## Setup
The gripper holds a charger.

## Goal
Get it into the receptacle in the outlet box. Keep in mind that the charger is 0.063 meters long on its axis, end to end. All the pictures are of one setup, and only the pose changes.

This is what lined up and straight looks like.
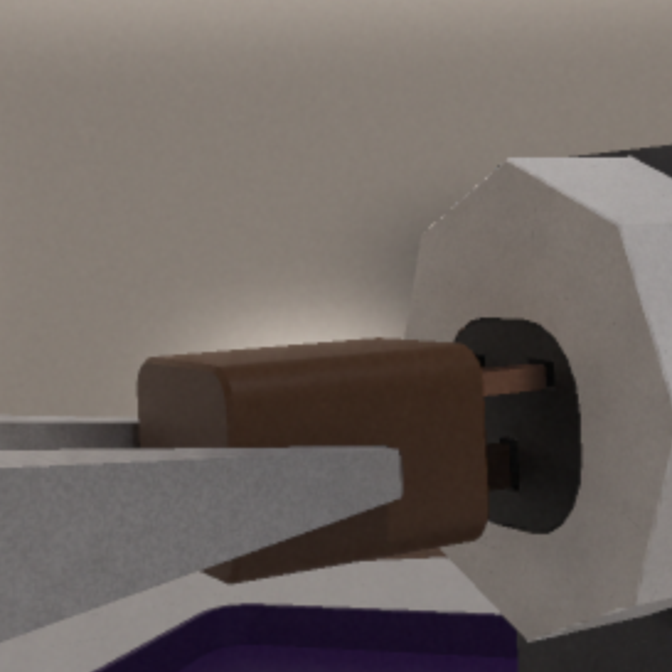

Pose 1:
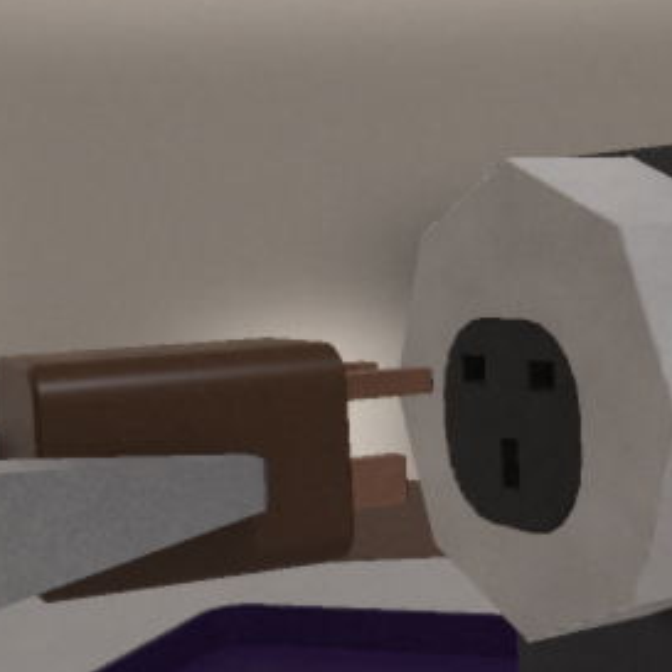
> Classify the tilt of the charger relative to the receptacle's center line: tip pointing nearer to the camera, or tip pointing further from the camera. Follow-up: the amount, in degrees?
Nearer, 6 degrees
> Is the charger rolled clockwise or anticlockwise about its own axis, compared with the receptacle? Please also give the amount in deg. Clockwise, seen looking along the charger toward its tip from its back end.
Anticlockwise, 1 degree
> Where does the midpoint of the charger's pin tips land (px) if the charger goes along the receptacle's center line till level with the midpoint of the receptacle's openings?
[539, 414]
